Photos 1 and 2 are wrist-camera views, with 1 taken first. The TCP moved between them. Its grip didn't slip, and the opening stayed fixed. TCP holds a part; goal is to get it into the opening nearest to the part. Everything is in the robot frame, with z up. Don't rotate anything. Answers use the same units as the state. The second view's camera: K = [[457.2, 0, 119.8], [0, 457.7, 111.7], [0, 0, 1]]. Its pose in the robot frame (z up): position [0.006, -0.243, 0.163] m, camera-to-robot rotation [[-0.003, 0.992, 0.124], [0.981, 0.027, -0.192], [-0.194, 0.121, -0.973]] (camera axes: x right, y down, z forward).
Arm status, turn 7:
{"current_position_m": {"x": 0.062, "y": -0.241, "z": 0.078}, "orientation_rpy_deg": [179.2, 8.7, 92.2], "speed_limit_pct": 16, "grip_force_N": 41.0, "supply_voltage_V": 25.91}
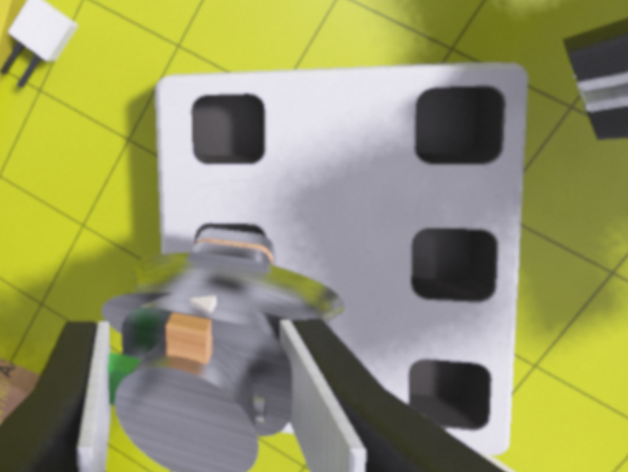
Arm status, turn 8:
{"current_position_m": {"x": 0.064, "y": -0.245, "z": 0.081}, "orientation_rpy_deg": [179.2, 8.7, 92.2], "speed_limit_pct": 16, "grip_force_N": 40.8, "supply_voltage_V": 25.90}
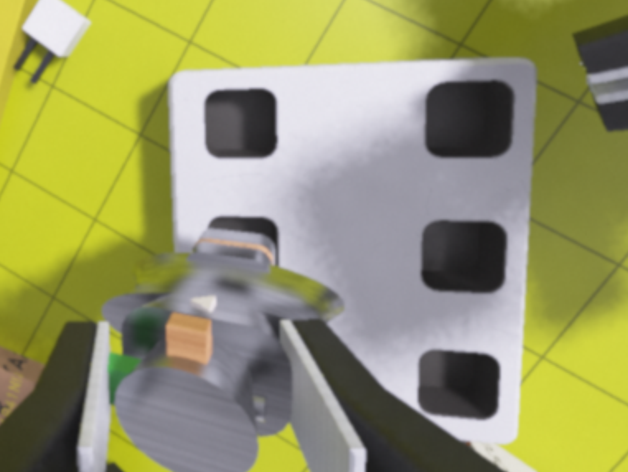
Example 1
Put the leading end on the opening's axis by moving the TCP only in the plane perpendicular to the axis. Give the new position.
{"x": 0.070, "y": -0.242, "z": 0.081}
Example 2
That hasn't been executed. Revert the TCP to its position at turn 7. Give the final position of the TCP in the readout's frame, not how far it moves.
{"x": 0.062, "y": -0.241, "z": 0.078}
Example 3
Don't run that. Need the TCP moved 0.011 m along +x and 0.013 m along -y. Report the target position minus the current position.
{"x": 0.011, "y": -0.013, "z": 0.000}
